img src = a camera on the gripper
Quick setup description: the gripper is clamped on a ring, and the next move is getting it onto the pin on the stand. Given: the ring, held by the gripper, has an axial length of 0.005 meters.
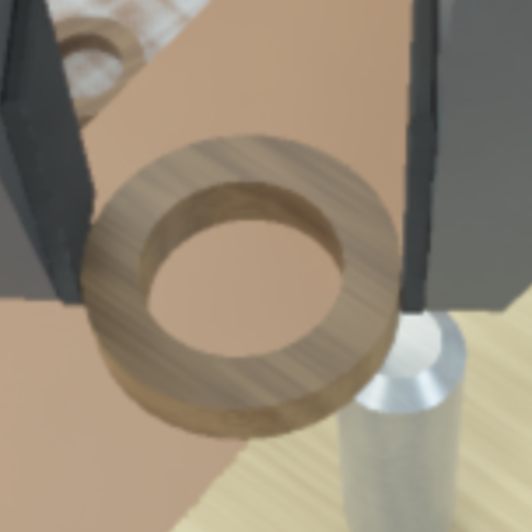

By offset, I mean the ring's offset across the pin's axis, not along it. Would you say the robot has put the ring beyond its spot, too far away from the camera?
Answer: No
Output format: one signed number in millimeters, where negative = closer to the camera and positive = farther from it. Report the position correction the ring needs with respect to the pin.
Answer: 2
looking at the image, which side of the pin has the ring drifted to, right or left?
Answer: left
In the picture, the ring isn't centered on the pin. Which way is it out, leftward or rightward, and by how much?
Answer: Leftward, 11 mm
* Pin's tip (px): (399, 340)
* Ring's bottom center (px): (247, 303)
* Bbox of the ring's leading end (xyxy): [93, 175, 401, 442]
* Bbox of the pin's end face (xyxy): [356, 303, 441, 378]
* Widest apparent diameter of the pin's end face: 85 px
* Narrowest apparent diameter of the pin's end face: 74 px
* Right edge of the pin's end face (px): (441, 337)
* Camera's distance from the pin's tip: 13.3 cm
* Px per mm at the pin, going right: 12.9
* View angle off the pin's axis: 29°
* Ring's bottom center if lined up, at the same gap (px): (399, 262)
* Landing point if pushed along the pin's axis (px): (259, 378)
